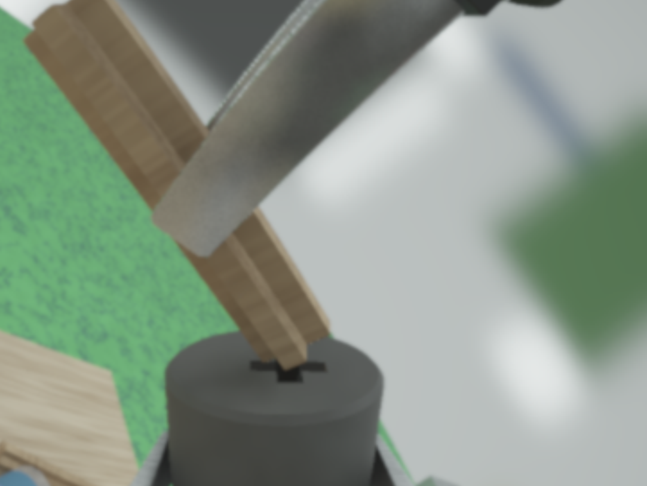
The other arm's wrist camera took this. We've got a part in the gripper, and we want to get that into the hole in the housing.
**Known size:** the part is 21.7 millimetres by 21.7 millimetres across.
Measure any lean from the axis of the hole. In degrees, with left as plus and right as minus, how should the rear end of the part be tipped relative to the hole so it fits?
-31°

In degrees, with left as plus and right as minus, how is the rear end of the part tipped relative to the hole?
+31°

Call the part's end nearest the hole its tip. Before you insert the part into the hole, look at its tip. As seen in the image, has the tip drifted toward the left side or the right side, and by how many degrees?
The right side, 31 degrees

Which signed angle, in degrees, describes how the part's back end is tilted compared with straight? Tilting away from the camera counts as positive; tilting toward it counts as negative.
-16°

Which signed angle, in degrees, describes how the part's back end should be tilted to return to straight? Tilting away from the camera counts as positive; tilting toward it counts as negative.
+16°

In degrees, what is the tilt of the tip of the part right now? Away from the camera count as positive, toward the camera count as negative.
+16°

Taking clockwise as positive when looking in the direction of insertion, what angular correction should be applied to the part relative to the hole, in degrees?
-8°

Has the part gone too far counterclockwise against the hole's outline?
No

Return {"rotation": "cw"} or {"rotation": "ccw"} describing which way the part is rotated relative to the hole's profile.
{"rotation": "cw"}

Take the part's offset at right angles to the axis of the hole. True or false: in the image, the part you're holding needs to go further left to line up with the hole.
True

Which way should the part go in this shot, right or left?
It should go left.

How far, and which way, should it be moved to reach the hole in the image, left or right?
2.3 mm left

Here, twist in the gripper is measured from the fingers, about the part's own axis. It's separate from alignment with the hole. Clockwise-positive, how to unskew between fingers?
-8°

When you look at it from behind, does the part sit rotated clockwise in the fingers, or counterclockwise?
clockwise

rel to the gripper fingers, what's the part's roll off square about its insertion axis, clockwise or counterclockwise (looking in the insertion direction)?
clockwise
